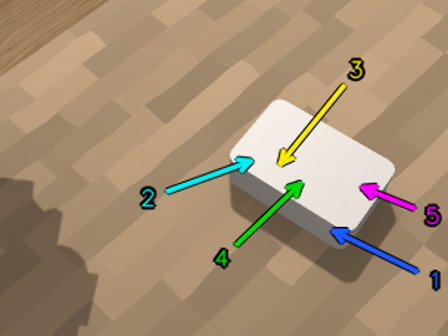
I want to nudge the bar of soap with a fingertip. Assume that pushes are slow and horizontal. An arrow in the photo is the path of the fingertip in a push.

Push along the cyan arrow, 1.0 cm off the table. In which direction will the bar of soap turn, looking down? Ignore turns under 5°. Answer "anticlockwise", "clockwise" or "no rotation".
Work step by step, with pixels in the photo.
The push goes from [167, 191] to [250, 161].
In the photo, it goes mostly right.
The center of mass is at [309, 172].
The push's line passes above the center of mass.
Pushing right, above the center of mass, turns it clockwise.
Answer: clockwise
